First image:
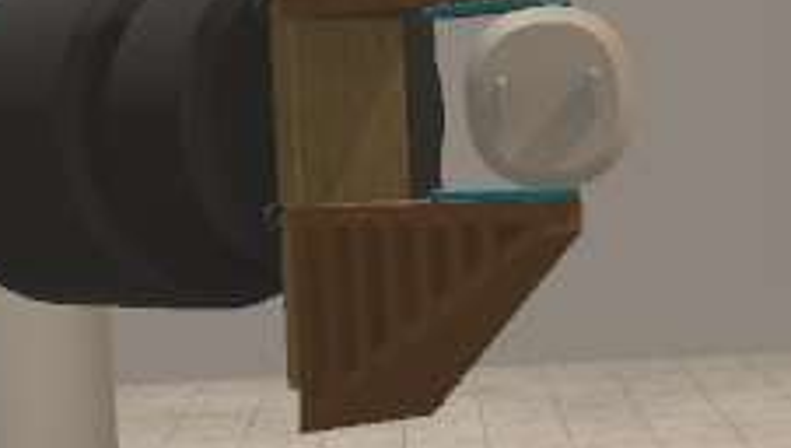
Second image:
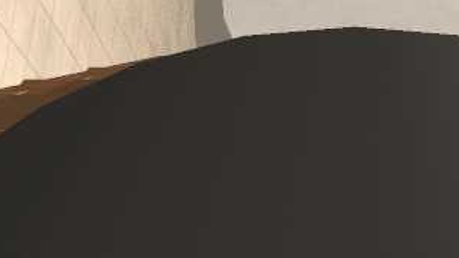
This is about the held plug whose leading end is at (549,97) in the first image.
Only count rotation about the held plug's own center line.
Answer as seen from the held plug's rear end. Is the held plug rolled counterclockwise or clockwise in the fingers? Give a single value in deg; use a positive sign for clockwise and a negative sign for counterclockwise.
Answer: +2.4
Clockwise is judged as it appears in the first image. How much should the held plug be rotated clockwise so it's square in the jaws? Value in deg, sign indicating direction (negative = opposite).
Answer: +2.4
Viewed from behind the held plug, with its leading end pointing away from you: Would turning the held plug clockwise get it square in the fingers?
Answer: no
